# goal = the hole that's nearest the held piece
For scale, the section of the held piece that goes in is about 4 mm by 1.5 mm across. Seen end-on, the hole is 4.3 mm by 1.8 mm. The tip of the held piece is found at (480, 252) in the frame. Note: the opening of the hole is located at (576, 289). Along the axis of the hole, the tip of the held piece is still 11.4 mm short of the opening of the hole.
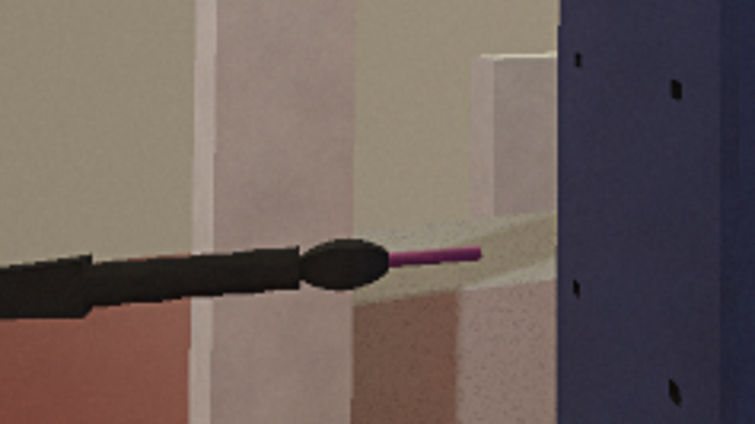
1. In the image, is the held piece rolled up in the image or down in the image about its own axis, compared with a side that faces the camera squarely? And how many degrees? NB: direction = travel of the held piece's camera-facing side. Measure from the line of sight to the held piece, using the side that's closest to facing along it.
Hard to tell from this view: probably between 20° up and 23° down. A closer look or another angle would help.
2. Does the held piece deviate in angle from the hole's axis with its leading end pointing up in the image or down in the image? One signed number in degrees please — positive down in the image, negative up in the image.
-2
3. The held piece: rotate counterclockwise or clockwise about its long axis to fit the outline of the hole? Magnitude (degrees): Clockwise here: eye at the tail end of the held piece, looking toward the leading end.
Can't tell exactly from this view: probably between 15° clockwise and 28° counterclockwise. I'd look again from closer, or from another side.
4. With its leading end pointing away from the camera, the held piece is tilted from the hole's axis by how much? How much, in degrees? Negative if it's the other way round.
-2
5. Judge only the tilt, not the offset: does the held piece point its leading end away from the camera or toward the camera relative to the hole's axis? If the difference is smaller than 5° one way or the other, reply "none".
none
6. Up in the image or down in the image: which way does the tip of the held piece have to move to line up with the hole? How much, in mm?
Down, 4.9 mm
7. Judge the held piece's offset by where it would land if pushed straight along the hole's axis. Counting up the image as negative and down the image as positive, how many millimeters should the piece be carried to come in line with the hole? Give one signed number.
+4.9 mm
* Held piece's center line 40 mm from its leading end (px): (115, 283)
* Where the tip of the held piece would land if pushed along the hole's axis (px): (574, 247)
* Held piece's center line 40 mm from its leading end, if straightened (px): (114, 272)
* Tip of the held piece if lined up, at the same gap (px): (481, 295)
